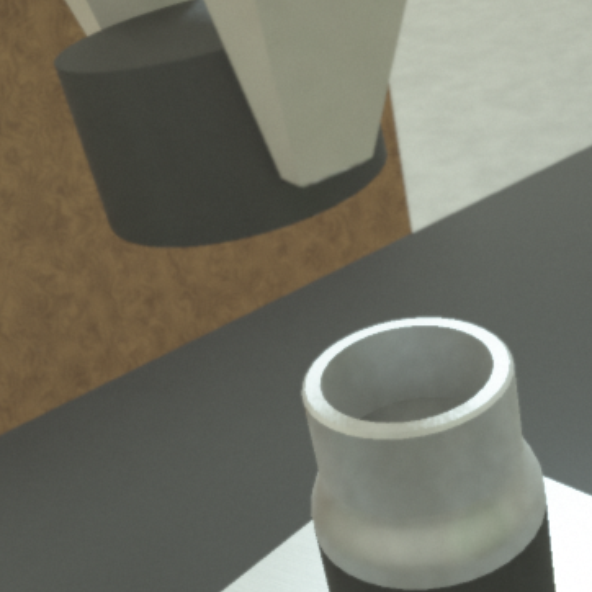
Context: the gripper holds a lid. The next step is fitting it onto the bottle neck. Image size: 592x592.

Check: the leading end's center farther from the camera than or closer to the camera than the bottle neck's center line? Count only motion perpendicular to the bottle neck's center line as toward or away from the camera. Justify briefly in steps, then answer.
Leading end at (248, 185), bottle neck at (406, 370)
Gap along the axis ≈ 45.7 mm
Pushed straight on, it lands at (302, 421)
Its miss has a component of 29.2 px closer to the camera
Scale that way ≈ 3.05 px/mm
Offset = 29.2 / 3.05 = 9.6 mm
So: Closer

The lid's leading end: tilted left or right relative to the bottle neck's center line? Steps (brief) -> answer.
Leading end at (248, 185)
20 mm back along its center line: (214, 62)
If it were straight, that would be at (221, 62)
The difference has a component of 6.9 px left
At about 6.71 px/mm, that's 6.9 / 6.71 = 1.0 mm
Its back end leans asin(1.0 / 20) = 3° that way, so its leading end points right
So: Right

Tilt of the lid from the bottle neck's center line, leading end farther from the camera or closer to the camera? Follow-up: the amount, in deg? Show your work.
If it were straight, the lid would be seen about 69° from end-on
It's seen about 71° from end-on
Its back end leans 71 - 69 = 2° farther from the camera, so its leading end points closer to the camera
So: Closer, 2°

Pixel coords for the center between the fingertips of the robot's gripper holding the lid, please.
(239, 135)

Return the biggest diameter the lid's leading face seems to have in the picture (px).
285 px

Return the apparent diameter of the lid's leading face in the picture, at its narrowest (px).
92 px

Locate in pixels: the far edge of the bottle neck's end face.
(392, 321)

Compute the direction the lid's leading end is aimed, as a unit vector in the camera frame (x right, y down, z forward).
[0.22, 0.88, 0.42]

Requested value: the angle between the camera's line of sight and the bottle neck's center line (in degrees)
58°

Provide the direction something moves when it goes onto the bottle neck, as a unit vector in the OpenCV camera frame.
[0.16, 0.87, 0.46]
